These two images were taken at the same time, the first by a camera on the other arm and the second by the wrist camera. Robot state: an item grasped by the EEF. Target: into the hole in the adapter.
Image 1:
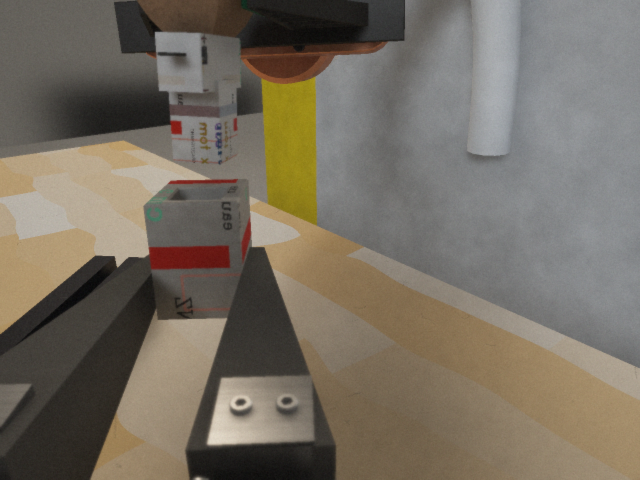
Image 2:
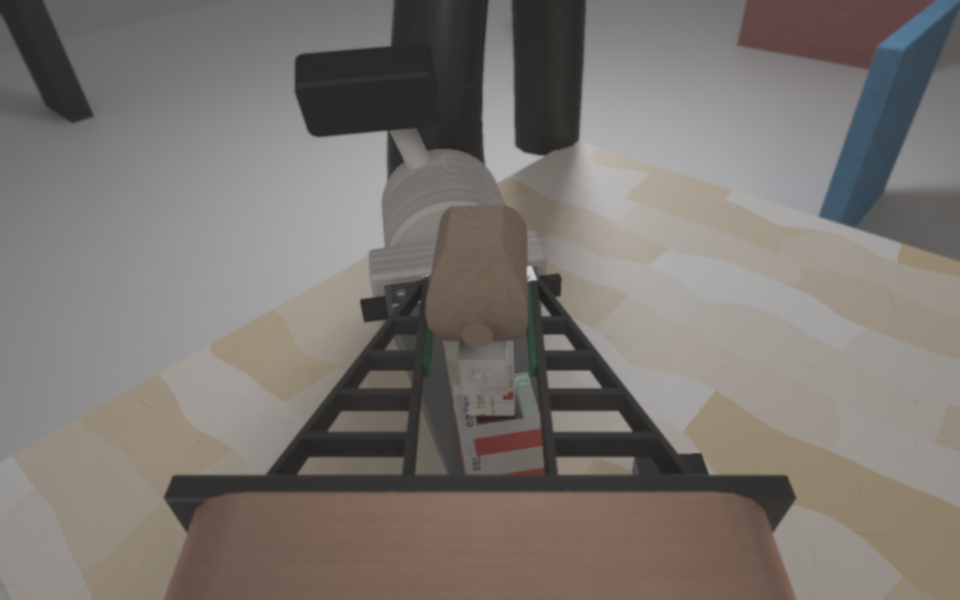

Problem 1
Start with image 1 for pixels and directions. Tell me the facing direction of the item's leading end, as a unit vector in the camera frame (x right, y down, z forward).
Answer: [-0.03, 0.94, 0.33]
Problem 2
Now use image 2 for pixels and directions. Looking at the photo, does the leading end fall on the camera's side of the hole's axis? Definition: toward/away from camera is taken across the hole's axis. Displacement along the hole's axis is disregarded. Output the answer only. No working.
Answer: yes
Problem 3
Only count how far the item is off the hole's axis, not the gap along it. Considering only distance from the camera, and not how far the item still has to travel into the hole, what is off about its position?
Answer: It is too close to the camera
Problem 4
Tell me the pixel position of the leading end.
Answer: (491, 397)
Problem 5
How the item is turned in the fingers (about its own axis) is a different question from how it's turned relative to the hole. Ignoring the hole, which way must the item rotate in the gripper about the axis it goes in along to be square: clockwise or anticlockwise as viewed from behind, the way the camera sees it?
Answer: anticlockwise
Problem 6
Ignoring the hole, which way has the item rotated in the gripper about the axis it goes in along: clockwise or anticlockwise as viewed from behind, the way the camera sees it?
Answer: clockwise
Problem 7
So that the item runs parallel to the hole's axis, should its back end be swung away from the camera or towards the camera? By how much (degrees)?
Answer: 0 degrees
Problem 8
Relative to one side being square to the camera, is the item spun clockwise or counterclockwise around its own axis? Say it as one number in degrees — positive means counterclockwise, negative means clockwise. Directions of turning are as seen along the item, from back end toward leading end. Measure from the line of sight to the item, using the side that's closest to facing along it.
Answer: -6
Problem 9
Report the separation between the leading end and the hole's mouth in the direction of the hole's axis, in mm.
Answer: 10 mm
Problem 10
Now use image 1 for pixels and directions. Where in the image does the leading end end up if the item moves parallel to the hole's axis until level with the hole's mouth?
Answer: (209, 189)
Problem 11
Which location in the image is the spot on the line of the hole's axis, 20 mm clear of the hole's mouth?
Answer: (192, 130)
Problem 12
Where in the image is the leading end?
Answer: (206, 158)
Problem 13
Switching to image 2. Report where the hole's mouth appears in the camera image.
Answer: (496, 402)
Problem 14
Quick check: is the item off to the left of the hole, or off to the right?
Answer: It's off to the left.
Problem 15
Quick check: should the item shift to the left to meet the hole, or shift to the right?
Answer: It should shift to the right.
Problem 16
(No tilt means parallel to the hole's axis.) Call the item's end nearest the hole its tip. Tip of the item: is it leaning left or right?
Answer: Right.
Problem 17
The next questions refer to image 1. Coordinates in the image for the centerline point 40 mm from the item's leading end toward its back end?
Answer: (201, 26)
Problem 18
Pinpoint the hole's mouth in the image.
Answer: (198, 193)
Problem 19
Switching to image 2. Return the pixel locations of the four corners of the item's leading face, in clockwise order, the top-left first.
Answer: (470, 380), (513, 380), (513, 415), (467, 415)
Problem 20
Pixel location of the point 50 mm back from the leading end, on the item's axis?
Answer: (481, 286)
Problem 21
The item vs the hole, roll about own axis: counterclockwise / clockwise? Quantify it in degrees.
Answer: clockwise, 12 degrees
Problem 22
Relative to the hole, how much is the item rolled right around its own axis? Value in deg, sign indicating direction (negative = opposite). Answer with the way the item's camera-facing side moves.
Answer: -12
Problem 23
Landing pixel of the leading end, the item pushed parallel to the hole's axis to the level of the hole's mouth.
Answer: (491, 415)
